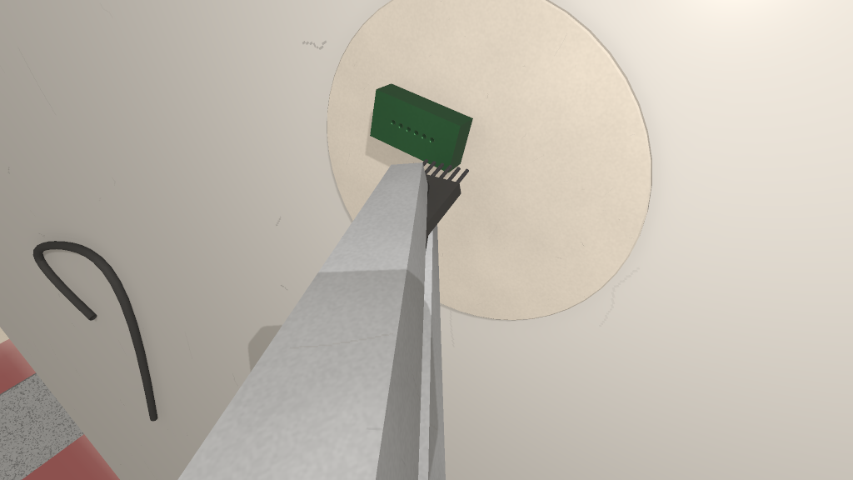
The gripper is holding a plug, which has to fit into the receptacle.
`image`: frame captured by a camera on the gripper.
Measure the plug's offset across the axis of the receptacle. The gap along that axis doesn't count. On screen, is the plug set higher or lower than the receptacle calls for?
lower
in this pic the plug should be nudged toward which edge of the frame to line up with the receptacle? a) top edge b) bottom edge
a
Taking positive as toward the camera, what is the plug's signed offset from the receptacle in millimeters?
+5.7 mm
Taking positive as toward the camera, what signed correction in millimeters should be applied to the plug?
-5.7 mm
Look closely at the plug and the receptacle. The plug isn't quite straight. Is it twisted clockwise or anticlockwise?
anticlockwise
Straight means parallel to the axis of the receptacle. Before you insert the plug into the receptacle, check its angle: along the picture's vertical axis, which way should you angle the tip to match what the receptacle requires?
Down
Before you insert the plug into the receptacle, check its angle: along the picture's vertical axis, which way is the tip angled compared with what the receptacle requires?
Up
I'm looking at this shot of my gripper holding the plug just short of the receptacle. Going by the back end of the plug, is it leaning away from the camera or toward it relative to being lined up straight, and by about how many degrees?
Away from the camera, 13.4°
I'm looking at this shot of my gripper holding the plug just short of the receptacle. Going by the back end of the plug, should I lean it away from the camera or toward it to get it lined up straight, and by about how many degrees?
Toward the camera, 13.4°
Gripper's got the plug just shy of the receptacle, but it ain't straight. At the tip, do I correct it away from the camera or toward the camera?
Away
